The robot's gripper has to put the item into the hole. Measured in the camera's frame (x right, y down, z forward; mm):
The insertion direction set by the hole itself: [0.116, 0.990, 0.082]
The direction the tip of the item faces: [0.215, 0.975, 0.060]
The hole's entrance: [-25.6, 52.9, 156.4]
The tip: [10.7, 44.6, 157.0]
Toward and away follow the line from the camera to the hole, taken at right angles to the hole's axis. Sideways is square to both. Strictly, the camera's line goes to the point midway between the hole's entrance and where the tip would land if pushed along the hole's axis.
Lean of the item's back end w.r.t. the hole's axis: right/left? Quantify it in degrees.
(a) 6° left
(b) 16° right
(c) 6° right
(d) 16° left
a
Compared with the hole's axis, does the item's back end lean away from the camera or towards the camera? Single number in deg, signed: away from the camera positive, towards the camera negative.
2
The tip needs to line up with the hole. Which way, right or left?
left
